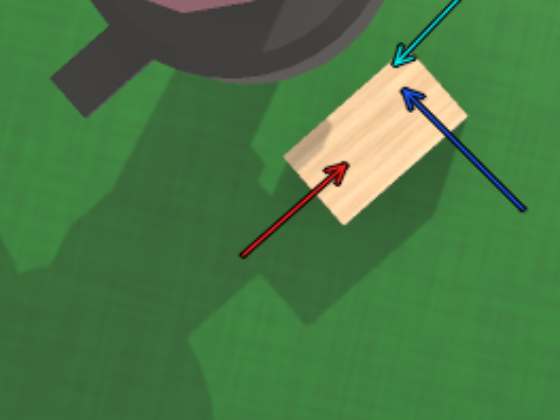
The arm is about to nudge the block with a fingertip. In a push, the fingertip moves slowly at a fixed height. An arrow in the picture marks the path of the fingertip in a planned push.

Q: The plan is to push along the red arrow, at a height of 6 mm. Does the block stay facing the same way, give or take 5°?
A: Yes.
